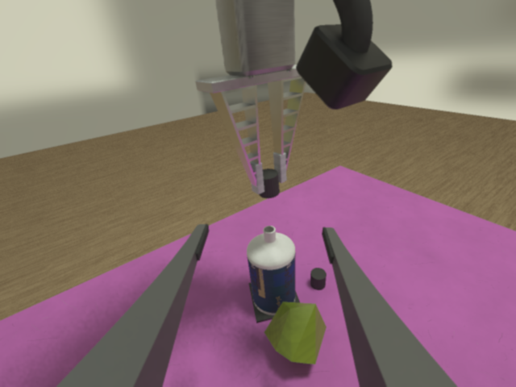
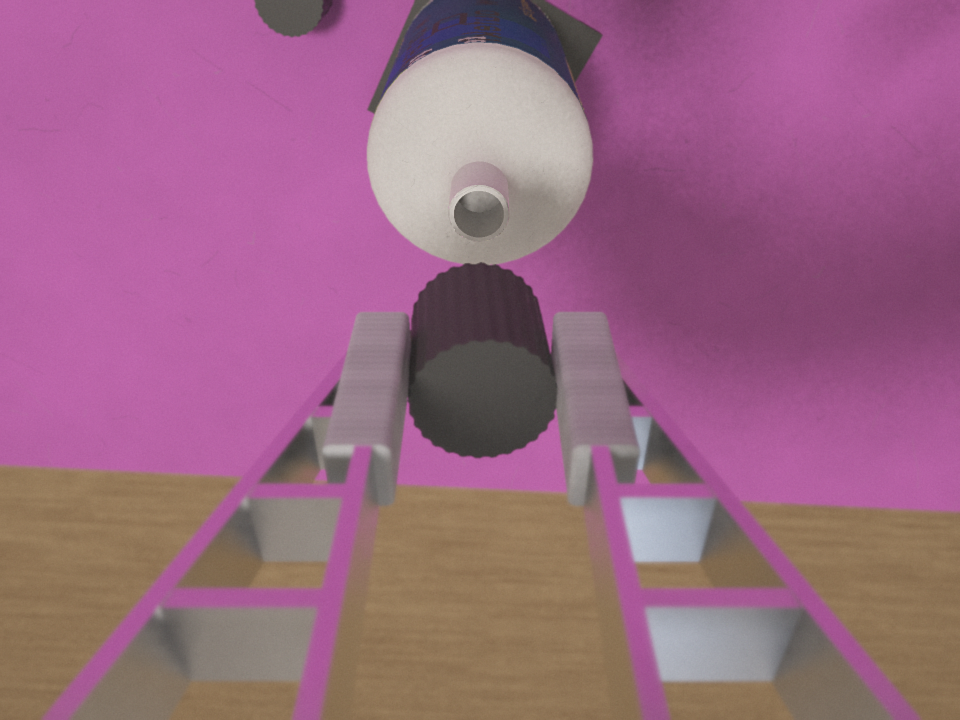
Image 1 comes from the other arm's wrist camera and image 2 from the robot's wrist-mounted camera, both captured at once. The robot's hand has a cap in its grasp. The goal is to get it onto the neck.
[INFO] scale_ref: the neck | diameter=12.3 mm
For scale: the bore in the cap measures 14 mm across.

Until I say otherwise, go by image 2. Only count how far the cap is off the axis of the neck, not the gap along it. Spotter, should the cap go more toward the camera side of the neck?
No
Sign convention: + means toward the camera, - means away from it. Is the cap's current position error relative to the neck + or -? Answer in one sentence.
The error is +.
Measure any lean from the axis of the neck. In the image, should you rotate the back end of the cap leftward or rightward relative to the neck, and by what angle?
Leftward, 3°
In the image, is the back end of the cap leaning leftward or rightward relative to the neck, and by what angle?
Rightward, 3°
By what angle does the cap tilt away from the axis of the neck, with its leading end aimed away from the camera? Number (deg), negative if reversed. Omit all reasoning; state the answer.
0
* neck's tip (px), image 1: (269, 229)
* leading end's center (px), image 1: (269, 192)
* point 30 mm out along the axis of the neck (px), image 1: (267, 204)
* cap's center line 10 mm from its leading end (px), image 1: (268, 183)
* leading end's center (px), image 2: (476, 319)
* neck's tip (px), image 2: (478, 214)
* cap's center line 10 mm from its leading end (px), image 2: (479, 359)
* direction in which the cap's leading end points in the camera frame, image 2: [-0.05, -0.58, 0.81]
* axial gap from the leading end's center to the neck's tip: 0.045 m
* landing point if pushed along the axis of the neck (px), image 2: (478, 196)
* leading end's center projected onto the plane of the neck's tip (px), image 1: (271, 231)
